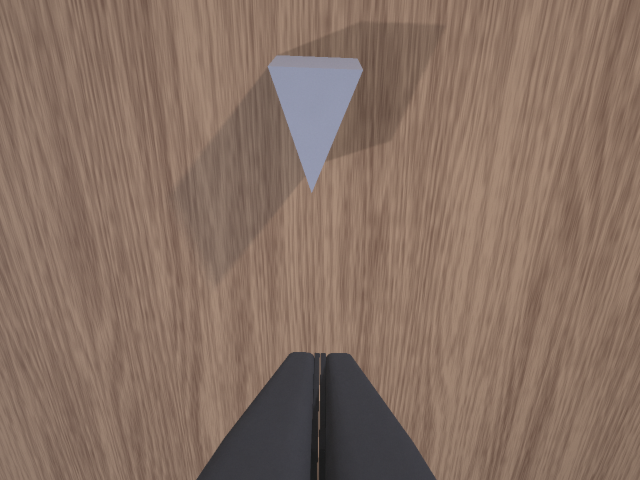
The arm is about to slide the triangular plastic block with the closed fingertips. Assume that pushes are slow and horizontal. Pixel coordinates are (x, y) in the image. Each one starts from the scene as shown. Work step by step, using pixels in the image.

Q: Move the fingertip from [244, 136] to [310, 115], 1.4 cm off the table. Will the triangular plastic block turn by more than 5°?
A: Center of mass: [315, 103]
Looking along the push, its line passes 0.5 cm right of the center of mass.
Pushing on the right turns it counterclockwise.
Answer: Yes

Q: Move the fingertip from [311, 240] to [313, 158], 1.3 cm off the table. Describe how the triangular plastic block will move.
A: Center of mass: [315, 103]
The line of the push goes through the center of mass.
That leaves almost no lever to turn it.
Answer: It slides along with almost no turn.

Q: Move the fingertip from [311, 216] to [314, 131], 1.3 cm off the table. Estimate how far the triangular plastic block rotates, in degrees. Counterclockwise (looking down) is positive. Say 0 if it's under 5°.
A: Center of mass: [315, 103]
The line of the push goes through the center of mass.
That leaves almost no lever to turn it.
Answer: 0
